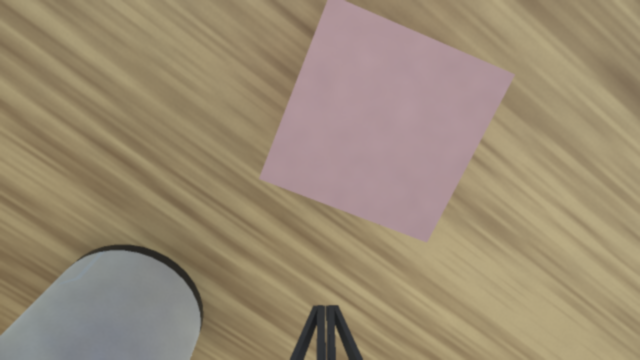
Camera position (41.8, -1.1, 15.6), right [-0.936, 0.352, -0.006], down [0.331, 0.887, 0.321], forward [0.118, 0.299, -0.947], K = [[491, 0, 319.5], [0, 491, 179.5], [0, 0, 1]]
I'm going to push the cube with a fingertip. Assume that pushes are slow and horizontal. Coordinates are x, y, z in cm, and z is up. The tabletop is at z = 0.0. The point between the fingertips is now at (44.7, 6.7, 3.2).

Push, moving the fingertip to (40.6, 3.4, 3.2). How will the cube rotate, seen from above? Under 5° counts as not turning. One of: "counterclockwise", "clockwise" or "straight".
counterclockwise

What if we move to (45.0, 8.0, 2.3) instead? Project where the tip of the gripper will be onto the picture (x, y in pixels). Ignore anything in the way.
(329, 332)

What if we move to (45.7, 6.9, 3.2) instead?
(296, 326)

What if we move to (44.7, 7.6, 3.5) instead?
(335, 341)
